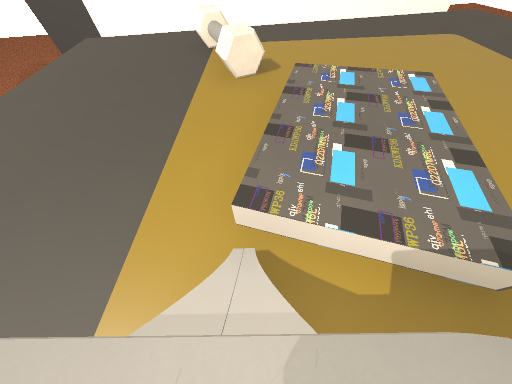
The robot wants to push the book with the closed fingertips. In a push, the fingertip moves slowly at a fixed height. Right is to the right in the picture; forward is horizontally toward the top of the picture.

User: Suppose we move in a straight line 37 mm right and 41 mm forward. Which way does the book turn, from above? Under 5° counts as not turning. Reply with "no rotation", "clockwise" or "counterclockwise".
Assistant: no rotation

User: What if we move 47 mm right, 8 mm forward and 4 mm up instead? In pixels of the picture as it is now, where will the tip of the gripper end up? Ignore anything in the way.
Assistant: (328, 237)

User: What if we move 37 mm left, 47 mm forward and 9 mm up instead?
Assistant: (190, 183)
